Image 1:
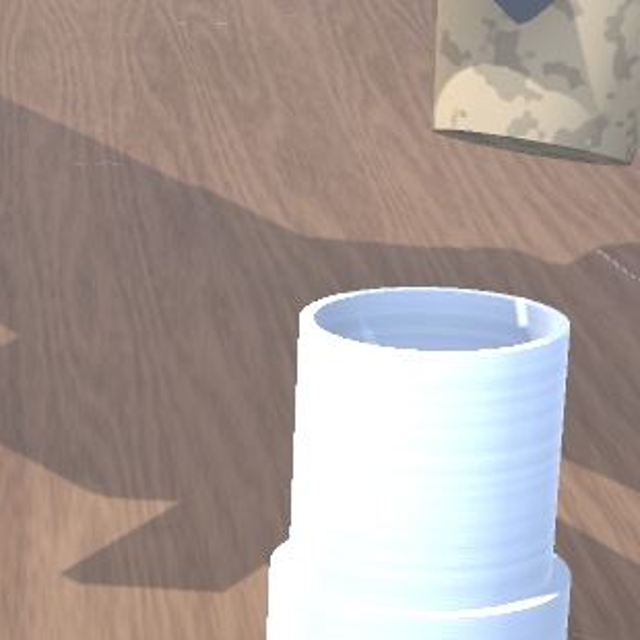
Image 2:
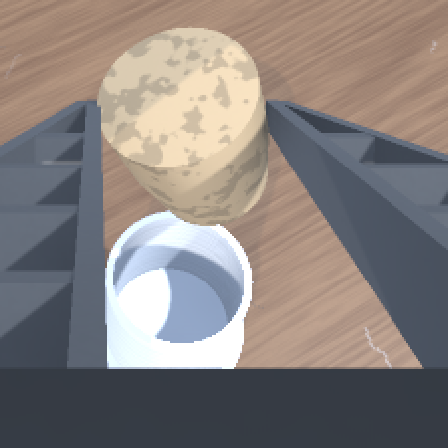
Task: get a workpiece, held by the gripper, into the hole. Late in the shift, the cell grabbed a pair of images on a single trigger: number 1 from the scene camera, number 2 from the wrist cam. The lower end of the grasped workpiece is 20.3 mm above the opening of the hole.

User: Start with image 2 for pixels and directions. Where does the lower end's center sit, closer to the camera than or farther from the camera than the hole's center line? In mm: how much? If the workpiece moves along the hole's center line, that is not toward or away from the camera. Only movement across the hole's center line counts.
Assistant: 11.9 mm farther
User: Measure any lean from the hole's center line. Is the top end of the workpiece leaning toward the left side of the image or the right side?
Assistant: Left side
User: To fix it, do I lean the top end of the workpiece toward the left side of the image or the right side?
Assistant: Right side
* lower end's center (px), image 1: (531,147)
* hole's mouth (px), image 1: (433,319)
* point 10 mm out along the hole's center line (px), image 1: (439,226)
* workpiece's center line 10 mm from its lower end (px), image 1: (553,47)
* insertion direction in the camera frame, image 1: [0.03, 0.94, 0.35]
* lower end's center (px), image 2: (211,175)
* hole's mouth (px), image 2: (178,277)
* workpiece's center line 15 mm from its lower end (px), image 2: (192,132)
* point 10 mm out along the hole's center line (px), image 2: (182,257)
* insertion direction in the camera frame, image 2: [0.00, 0.56, 0.83]
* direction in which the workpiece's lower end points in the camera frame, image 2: [0.31, 0.57, 0.77]
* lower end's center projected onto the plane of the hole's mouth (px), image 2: (201,223)
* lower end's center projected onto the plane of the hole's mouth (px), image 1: (517,344)
